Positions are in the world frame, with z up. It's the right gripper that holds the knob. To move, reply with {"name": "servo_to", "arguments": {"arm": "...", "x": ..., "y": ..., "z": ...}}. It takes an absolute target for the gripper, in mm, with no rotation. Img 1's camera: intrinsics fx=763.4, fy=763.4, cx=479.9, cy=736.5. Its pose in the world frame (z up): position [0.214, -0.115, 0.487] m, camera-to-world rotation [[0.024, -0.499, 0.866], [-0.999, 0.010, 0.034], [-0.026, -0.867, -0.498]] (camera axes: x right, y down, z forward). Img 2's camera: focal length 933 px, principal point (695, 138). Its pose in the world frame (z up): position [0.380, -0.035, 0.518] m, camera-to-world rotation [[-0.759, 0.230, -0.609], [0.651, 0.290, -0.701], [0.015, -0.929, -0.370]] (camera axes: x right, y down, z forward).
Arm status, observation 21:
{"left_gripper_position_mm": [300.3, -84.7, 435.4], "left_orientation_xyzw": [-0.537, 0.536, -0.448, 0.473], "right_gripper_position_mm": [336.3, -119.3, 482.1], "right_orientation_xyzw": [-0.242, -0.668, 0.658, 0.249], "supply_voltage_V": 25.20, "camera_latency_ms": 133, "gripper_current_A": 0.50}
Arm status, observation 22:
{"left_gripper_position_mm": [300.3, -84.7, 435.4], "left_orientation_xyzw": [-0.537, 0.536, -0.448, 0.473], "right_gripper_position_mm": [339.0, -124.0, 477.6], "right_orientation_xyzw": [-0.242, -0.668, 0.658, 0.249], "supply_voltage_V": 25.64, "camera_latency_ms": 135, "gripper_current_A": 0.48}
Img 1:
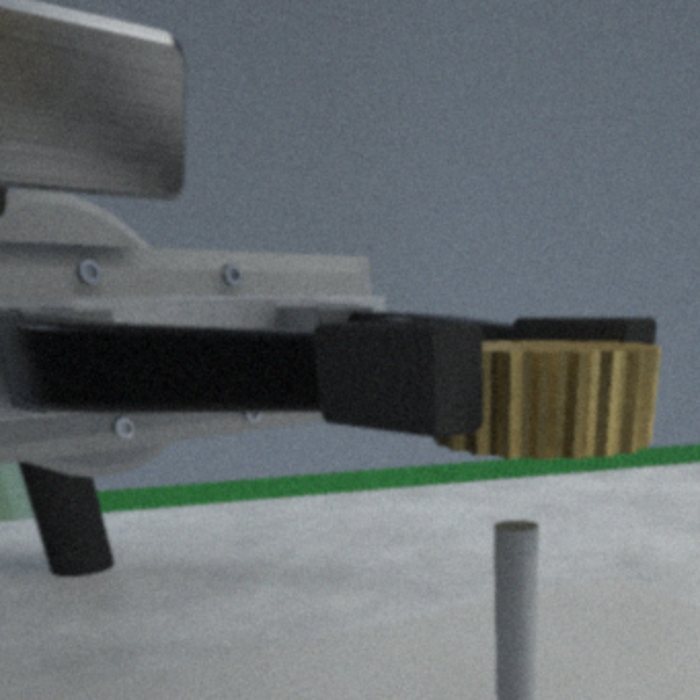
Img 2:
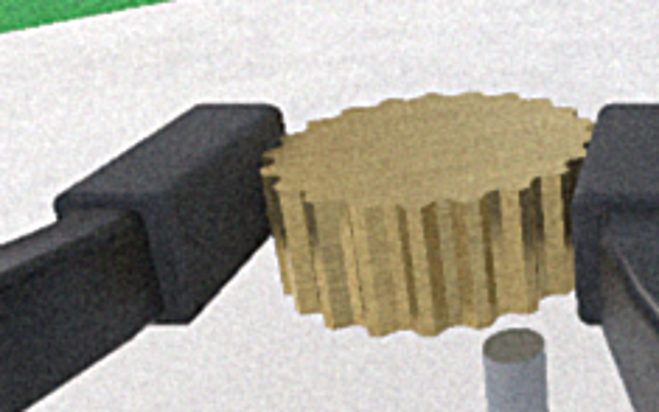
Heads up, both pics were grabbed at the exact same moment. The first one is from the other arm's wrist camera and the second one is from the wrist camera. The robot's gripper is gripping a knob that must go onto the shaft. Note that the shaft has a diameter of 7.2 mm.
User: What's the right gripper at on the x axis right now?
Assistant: 339.0 mm

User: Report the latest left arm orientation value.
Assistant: [-0.537, 0.536, -0.448, 0.473]

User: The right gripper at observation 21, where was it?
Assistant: [336.3, -119.3, 482.1]

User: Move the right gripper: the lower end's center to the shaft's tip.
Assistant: {"name": "servo_to", "arguments": {"arm": "right", "x": 334.0, "y": -119.9, "z": 465.7}}
